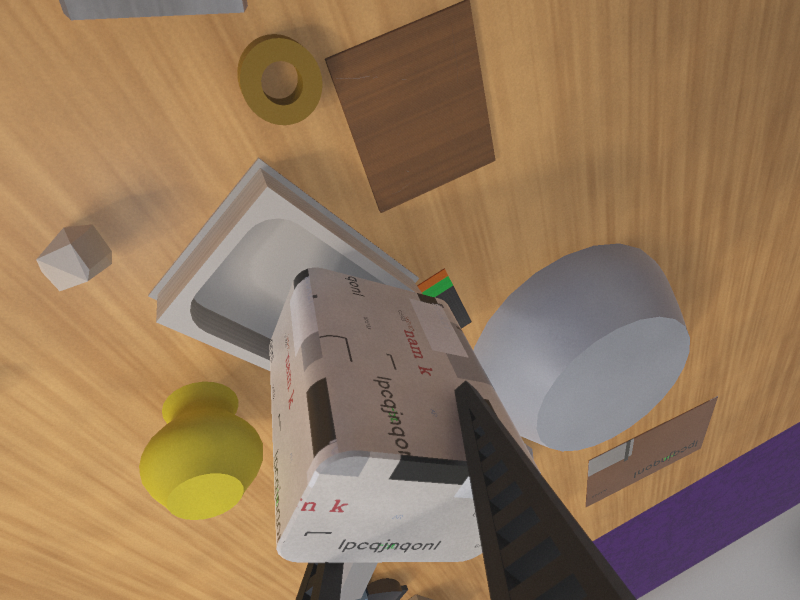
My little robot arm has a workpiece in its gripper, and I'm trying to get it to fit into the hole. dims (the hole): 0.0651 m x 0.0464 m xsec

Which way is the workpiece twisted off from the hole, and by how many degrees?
Counterclockwise, 21°
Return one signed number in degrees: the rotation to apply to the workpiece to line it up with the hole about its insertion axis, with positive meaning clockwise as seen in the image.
21
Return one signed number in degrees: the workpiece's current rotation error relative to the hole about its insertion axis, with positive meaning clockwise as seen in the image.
-21
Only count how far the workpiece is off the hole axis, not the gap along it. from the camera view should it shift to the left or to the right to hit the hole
to the left
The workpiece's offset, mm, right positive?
15.2 mm
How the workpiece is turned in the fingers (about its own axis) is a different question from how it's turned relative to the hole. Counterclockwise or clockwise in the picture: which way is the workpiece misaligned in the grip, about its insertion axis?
counterclockwise
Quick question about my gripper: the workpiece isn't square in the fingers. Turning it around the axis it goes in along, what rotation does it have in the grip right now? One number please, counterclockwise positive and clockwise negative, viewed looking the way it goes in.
21°
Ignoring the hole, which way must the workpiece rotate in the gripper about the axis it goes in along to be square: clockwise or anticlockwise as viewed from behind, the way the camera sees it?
clockwise
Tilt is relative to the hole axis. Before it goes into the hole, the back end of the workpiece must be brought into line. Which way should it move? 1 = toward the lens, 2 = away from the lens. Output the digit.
2
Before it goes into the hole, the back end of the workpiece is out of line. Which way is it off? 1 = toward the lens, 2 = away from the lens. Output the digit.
1
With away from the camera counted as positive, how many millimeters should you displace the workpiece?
-13.6 mm
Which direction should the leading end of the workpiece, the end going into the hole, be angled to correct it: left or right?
left
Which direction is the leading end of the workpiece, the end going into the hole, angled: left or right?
right
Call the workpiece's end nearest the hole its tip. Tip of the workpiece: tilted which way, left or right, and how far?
6° to the right
